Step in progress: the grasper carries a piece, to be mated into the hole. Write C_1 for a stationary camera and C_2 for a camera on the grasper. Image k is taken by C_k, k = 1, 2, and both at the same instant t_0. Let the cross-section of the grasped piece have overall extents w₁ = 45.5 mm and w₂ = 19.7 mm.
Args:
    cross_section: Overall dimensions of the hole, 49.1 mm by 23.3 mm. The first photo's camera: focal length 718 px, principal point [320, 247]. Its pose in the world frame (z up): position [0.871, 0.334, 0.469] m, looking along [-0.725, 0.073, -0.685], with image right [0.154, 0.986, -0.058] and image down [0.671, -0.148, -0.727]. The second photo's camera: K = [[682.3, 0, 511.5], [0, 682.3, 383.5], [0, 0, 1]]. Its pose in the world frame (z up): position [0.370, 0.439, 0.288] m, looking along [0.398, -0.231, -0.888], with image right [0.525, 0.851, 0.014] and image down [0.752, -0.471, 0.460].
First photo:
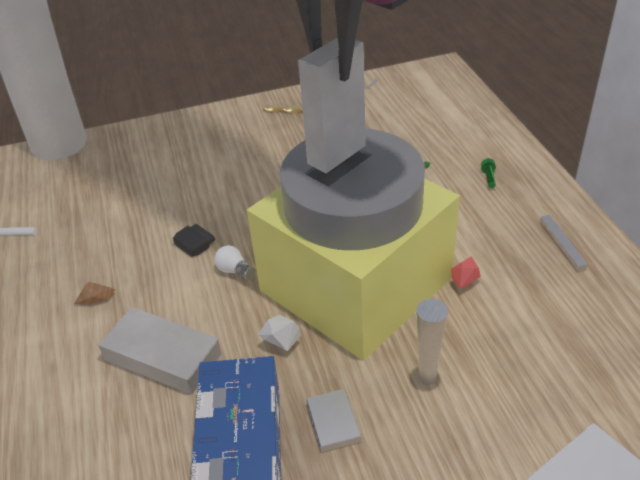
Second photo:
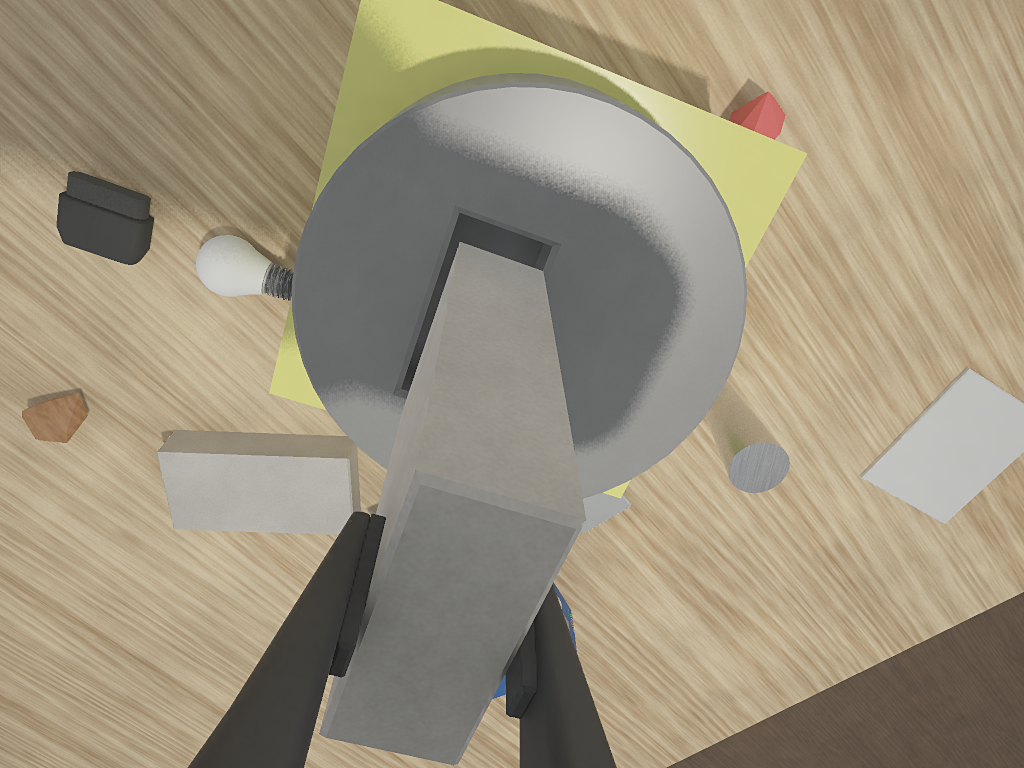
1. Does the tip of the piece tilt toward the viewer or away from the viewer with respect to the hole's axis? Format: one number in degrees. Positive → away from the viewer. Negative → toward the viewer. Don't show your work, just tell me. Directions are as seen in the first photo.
0

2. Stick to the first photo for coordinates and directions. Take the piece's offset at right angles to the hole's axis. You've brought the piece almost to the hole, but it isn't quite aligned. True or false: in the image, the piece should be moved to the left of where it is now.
False

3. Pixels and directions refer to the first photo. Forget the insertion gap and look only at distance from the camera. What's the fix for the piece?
Move it away from the camera.

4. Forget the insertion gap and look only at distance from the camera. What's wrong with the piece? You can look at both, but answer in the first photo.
Too close to the camera.
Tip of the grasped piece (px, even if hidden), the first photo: [336, 155]
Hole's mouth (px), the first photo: [338, 164]
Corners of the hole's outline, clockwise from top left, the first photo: [306, 173], [348, 144], [370, 154], [328, 185]
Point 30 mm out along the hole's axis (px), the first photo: [336, 132]
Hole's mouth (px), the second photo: [472, 323]
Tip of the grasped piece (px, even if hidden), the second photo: [469, 343]
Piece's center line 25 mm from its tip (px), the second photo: [464, 393]
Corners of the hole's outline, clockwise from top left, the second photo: [459, 214], [553, 248], [484, 417], [400, 391]
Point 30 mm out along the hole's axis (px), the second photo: [467, 378]
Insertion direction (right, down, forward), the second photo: [-0.01, -0.46, 0.89]
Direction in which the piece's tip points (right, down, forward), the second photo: [-0.01, -0.46, 0.89]
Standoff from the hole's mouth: 9.1 mm
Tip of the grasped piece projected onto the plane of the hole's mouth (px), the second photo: [470, 328]
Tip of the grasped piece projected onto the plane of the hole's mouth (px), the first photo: [337, 164]
